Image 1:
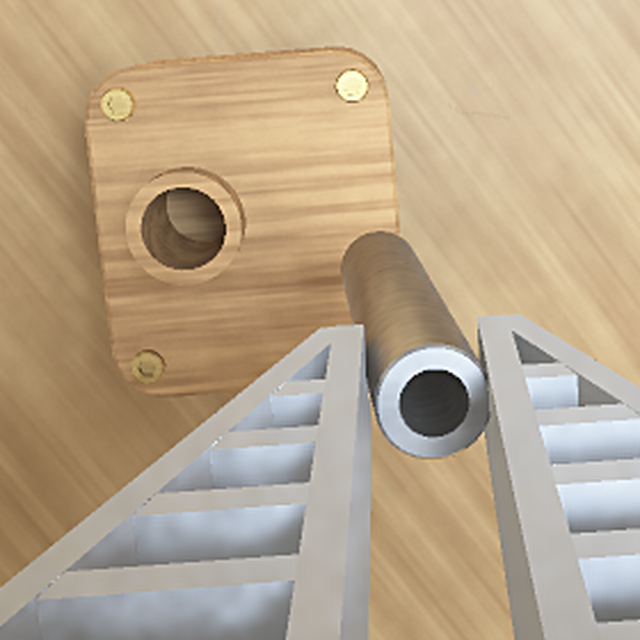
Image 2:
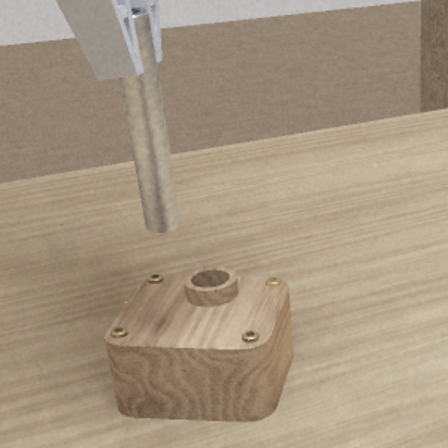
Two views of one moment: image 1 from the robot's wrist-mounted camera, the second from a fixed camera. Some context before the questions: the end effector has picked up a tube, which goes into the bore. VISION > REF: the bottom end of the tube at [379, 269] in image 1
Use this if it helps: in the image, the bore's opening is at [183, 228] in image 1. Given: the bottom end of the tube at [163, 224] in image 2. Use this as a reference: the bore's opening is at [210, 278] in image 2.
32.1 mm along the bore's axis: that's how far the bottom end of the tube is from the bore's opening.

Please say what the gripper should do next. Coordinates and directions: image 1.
Swing the tube's back end 4° left, pivoting on its tip. Move the tube 28.7 mm left. Then slide it straight in.
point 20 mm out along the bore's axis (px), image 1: [163, 253]
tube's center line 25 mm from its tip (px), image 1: [397, 312]
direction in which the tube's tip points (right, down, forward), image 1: [-0.13, -0.14, 0.98]
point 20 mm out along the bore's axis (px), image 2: [203, 222]
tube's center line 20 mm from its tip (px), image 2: [152, 159]
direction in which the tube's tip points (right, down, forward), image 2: [0.01, 0.86, 0.51]
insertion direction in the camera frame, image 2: [0.01, 0.89, 0.45]
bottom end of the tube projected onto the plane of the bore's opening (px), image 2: [177, 322]
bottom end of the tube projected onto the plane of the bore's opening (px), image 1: [377, 228]
